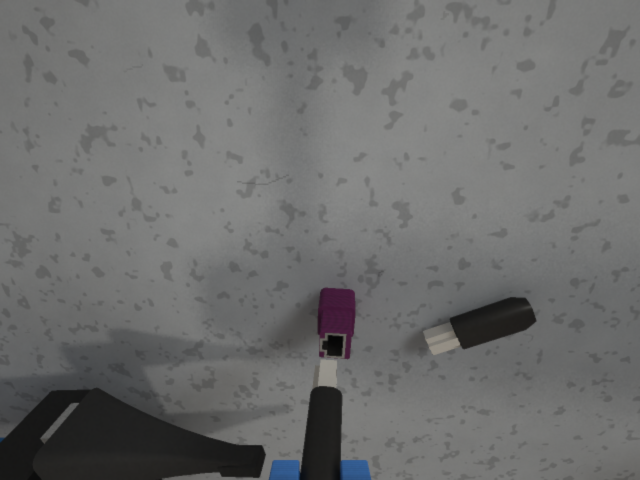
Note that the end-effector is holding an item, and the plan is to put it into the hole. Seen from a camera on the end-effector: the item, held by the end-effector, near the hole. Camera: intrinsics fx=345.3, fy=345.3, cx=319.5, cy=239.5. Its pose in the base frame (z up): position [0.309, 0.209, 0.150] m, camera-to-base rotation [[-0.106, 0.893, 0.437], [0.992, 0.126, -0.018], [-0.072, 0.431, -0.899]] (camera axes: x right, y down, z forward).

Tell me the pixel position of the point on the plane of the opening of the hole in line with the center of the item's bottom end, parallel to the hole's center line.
(330, 345)
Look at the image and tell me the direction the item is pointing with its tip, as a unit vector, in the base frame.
[-0.01, 0.01, -1.00]
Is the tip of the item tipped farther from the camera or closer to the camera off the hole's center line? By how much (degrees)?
Closer, 0.3°
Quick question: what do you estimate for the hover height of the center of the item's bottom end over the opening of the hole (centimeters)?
1.44 cm
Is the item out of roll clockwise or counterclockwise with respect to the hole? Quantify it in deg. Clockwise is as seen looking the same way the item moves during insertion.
Counterclockwise, 1.6°
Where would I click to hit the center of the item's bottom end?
(328, 370)
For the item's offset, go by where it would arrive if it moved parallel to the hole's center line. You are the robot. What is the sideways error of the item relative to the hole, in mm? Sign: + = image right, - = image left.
-2.1 mm
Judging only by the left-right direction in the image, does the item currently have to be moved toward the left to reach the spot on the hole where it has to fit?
No
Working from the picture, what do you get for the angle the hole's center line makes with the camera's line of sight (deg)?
42.6°
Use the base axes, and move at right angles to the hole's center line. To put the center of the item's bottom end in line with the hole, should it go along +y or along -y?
+y
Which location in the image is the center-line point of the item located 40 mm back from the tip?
(320, 472)
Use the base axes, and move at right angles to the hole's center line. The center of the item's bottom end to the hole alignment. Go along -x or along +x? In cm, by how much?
0.00 cm
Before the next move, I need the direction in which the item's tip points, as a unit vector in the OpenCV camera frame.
[0.08, -0.44, 0.90]
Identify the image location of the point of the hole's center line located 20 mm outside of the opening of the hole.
(333, 381)
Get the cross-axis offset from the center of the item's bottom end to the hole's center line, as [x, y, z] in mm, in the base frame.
[0.0, 2.1, 0.0]
